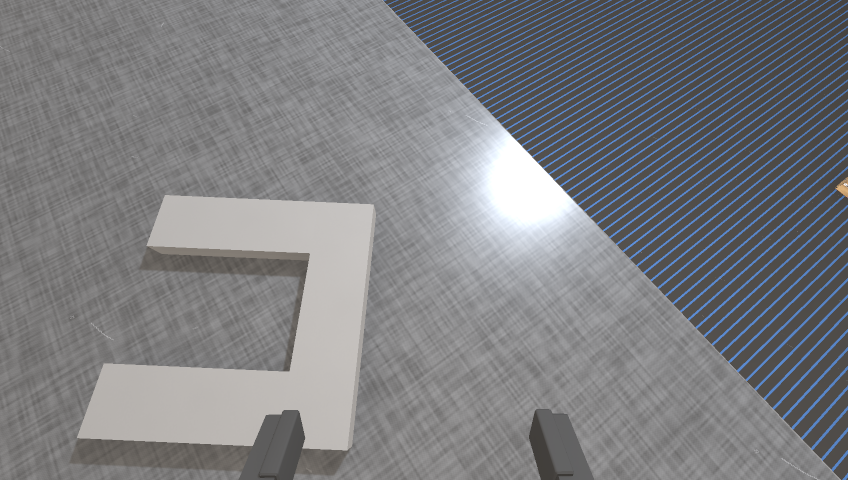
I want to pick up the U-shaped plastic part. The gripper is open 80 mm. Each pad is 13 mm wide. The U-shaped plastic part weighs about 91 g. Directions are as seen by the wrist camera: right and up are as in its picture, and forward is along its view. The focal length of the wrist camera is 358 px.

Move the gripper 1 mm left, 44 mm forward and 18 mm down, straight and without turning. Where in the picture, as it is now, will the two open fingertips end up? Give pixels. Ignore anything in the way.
(332, 414) and (501, 413)

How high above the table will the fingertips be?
-3 mm

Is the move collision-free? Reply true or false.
false
